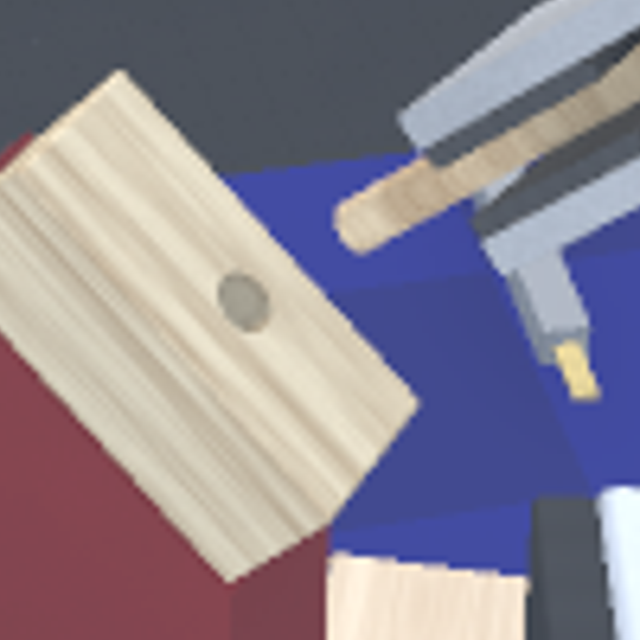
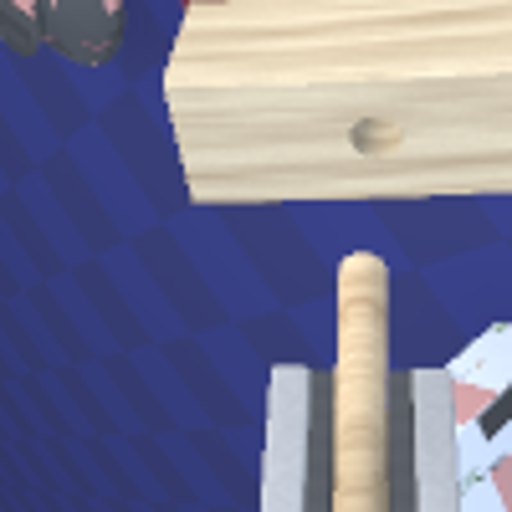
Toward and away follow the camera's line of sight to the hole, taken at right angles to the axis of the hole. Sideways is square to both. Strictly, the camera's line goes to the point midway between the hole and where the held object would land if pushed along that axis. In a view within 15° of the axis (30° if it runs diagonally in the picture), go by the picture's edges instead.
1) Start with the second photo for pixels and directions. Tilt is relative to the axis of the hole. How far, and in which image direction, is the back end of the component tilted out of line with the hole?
4° to the right

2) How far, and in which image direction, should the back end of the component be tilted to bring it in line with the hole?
4° to the left

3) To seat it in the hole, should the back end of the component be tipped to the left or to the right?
left

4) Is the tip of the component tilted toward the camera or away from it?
away

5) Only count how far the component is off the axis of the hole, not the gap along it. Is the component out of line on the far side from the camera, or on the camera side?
On the far side from the camera, 2.2 mm.
